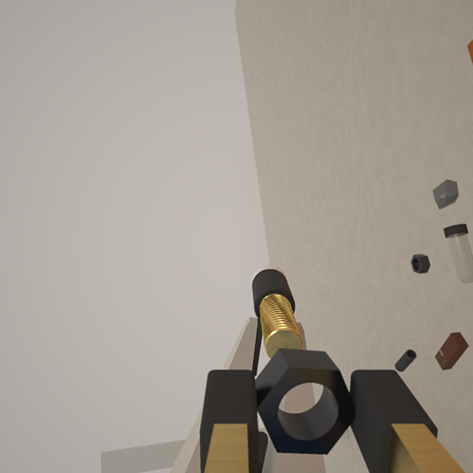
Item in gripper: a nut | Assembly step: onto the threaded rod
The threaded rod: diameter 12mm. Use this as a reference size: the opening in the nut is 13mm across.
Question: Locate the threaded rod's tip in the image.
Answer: (283, 346)
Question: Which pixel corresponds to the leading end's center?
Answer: (296, 387)
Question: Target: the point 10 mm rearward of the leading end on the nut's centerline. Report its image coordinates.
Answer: (308, 411)
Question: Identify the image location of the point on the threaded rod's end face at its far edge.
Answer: (287, 363)
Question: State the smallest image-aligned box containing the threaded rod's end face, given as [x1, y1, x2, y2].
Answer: [264, 329, 302, 364]
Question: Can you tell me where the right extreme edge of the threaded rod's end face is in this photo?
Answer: (302, 342)
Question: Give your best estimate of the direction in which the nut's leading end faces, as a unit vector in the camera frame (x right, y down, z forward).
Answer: [-0.10, -0.14, 0.99]
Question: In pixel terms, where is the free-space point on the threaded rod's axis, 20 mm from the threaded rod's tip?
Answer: (292, 385)
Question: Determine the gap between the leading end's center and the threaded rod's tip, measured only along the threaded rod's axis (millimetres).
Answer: 25.7
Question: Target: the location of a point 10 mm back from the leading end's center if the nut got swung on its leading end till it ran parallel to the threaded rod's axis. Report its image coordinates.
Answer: (303, 415)
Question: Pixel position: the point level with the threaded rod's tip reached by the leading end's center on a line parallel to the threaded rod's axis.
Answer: (284, 337)
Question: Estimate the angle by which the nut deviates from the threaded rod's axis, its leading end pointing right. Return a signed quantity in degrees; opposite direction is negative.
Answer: -6.8
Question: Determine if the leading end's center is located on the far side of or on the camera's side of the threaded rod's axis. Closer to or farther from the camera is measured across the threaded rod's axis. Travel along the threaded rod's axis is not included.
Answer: Camera's side
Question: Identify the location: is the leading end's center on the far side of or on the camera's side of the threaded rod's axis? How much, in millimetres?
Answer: 2.9 mm to the camera's side
